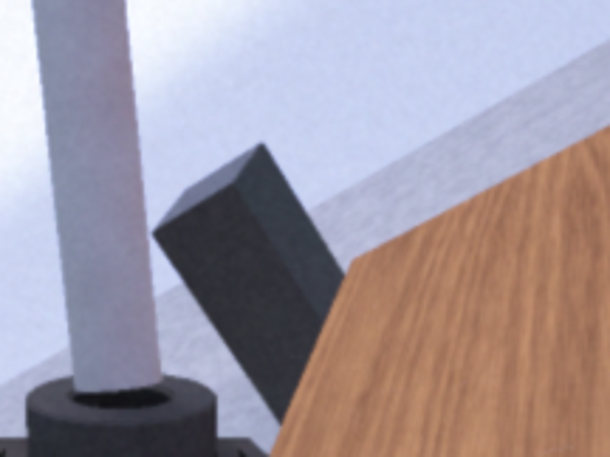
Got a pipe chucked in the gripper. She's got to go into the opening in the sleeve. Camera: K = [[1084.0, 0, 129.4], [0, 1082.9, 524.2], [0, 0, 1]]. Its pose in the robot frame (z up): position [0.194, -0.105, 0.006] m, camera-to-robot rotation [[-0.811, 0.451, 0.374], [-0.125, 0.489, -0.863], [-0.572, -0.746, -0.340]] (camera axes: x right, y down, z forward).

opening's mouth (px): (121, 394)
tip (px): (118, 384)
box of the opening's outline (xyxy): [72, 381, 170, 407]
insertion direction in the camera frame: [0.00, 0.93, 0.38]
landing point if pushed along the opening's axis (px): (118, 393)
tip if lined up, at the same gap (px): (121, 385)

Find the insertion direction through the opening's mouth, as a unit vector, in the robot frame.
[0.55, 0.13, -0.82]

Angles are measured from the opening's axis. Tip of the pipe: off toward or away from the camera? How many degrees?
Toward, 8°

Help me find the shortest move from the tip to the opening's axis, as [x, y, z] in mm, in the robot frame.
[-0.3, 0.3, -0.2]

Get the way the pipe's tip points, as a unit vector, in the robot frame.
[0.44, 0.26, -0.86]

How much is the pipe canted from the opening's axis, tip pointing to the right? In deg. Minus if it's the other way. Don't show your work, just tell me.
+5

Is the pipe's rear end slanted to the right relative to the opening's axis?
no
